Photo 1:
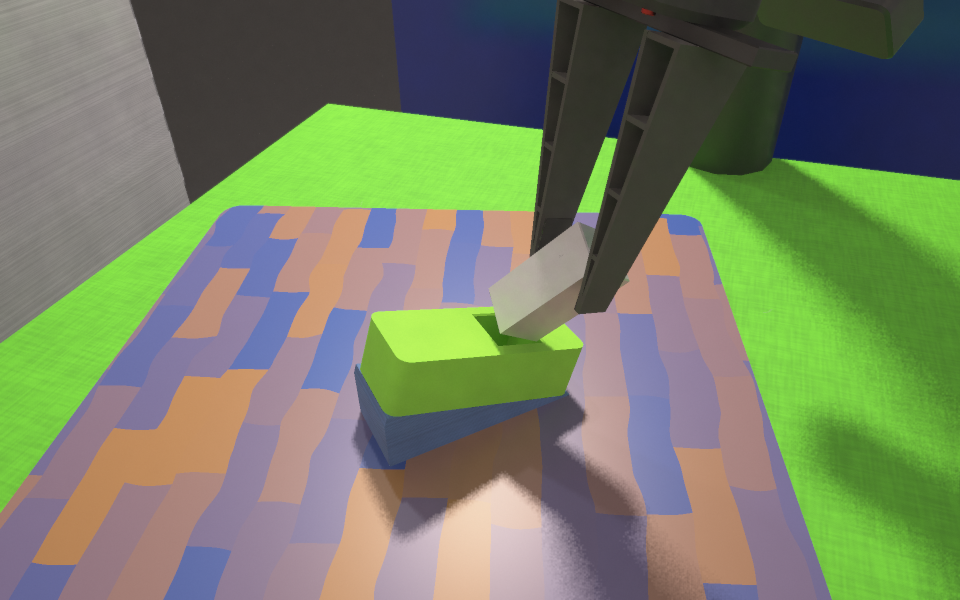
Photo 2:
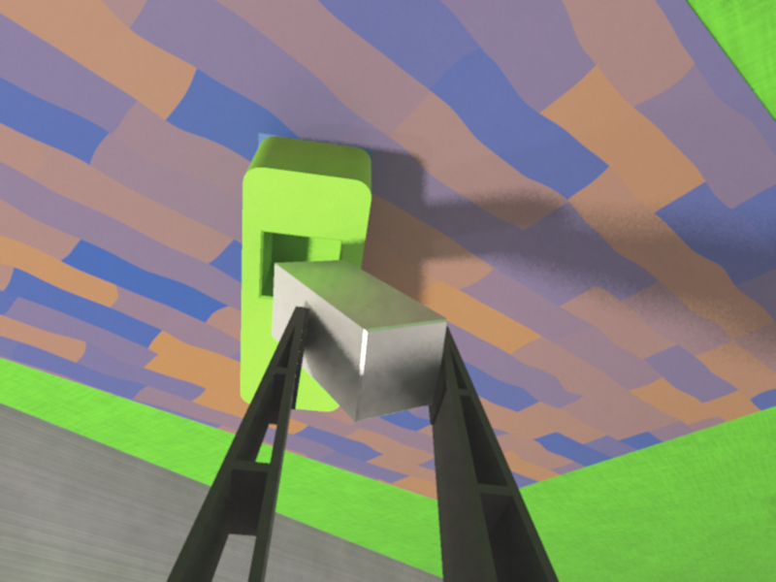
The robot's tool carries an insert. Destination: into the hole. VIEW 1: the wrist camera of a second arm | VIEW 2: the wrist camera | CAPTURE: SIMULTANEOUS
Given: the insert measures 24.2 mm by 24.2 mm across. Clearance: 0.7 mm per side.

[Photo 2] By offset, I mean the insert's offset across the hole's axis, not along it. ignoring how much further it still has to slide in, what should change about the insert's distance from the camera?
make it closer

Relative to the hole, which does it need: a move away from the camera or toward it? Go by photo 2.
toward

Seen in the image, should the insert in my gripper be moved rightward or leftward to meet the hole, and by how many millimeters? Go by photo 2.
Leftward, 4.0 mm

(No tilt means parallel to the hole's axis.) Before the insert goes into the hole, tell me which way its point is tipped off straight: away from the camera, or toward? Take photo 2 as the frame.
Away

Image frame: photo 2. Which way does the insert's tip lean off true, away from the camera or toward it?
Away

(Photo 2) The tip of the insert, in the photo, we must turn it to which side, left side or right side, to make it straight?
right

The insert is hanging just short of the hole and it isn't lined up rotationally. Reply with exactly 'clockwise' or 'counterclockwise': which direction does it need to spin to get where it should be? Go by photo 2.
counterclockwise

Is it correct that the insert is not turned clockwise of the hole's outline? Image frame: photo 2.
No

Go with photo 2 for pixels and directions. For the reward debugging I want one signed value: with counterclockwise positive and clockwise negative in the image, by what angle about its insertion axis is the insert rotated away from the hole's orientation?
-2°
